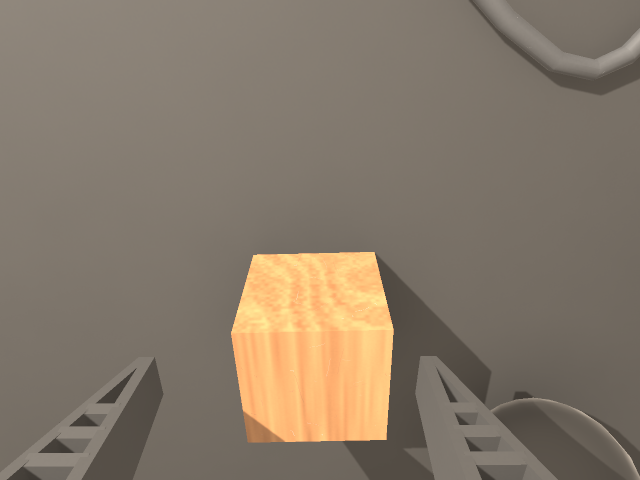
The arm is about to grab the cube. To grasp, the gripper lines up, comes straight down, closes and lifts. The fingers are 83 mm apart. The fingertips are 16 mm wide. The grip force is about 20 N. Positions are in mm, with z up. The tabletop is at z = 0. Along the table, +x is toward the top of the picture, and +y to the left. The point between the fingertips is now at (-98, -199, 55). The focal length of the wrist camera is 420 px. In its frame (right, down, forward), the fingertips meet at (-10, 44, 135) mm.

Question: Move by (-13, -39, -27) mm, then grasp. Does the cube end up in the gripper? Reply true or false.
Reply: false

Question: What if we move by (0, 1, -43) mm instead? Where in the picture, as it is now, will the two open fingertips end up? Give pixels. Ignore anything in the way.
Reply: (191, 299) and (393, 298)

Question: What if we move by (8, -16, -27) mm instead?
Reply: (222, 306) and (447, 305)

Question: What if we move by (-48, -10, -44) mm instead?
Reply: (231, 383) and (409, 383)

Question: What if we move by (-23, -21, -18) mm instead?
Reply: (240, 384) and (455, 383)
